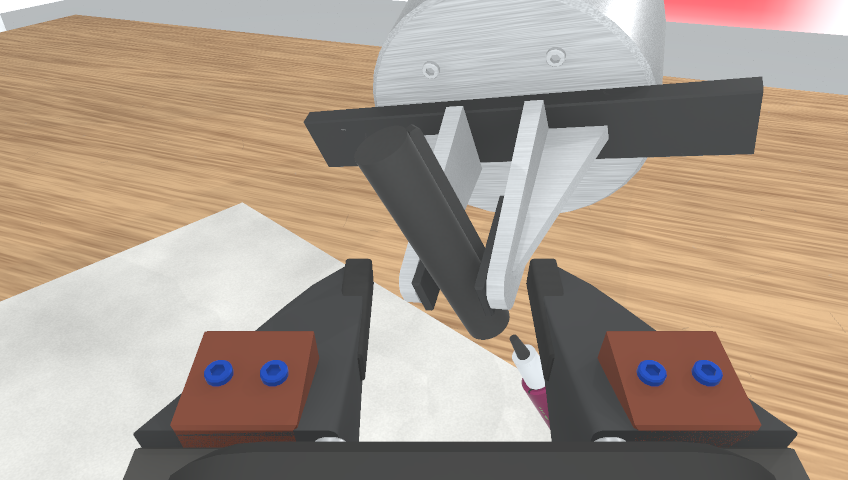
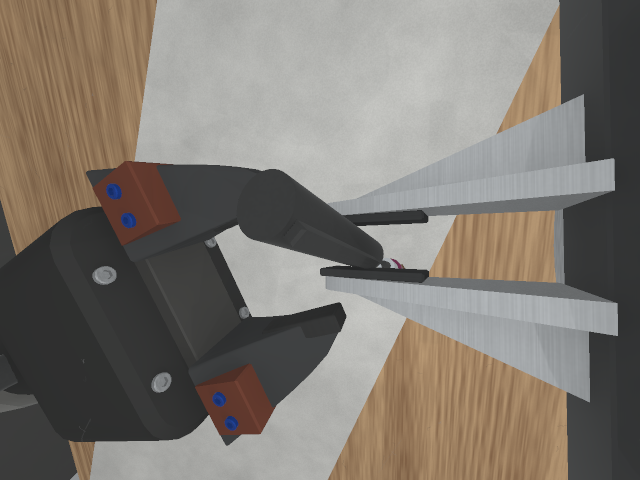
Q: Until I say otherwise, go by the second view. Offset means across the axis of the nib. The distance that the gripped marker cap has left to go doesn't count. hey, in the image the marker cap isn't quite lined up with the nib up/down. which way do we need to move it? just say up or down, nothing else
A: down
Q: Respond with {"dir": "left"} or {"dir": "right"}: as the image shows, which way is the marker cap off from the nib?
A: {"dir": "left"}
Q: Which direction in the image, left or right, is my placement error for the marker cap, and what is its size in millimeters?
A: Left, 3 mm
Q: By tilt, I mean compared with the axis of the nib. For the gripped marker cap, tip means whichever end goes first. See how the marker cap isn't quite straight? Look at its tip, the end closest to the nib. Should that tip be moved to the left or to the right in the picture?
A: Left
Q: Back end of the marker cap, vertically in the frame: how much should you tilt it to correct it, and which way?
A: 3°, up
